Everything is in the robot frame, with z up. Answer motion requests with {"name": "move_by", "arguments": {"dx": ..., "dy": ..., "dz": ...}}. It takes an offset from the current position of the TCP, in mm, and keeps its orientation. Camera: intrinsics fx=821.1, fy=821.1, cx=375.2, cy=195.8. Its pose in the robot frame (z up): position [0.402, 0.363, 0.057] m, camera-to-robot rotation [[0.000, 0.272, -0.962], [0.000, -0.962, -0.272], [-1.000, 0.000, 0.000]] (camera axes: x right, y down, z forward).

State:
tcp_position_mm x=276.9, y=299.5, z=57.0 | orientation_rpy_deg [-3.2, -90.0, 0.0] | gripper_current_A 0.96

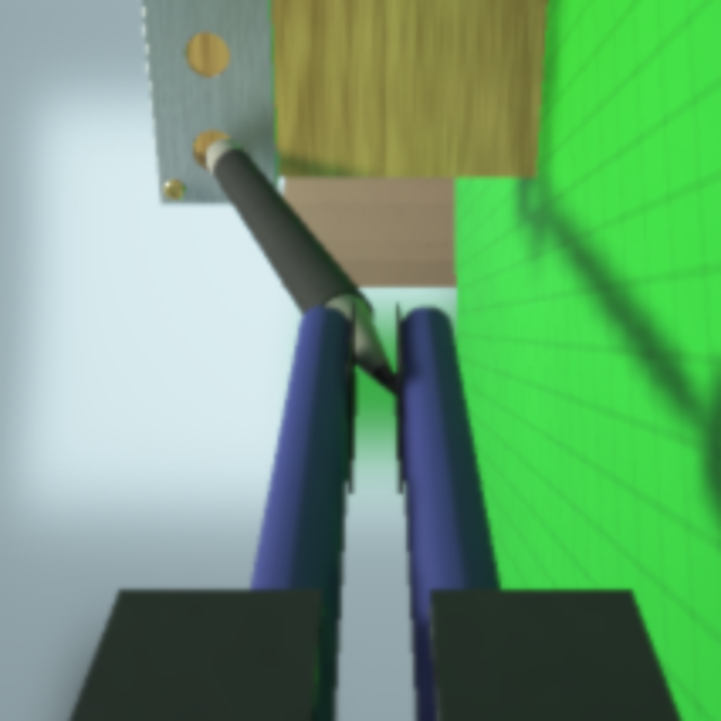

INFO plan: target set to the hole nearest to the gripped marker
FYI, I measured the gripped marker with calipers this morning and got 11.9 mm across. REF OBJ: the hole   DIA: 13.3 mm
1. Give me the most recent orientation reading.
[-3.2, -90.0, 0.0]

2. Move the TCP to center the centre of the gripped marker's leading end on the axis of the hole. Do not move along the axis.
{"name": "move_by", "arguments": {"dx": 0.0, "dy": 0.9, "dz": 3.9}}
